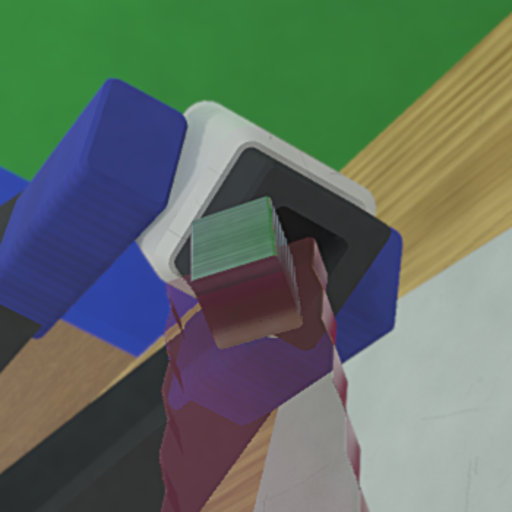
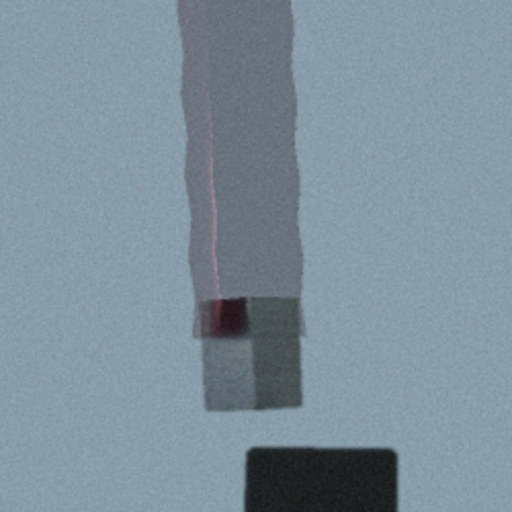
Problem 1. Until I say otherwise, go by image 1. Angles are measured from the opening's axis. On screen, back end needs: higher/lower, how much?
Higher, 14°

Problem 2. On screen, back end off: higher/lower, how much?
Lower, 14°

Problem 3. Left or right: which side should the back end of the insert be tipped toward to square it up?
Right

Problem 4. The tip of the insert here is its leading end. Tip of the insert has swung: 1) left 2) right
2

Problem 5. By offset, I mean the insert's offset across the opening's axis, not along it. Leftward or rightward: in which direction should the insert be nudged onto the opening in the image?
Rightward

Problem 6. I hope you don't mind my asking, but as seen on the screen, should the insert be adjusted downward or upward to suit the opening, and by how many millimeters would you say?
Downward, 2.7 mm
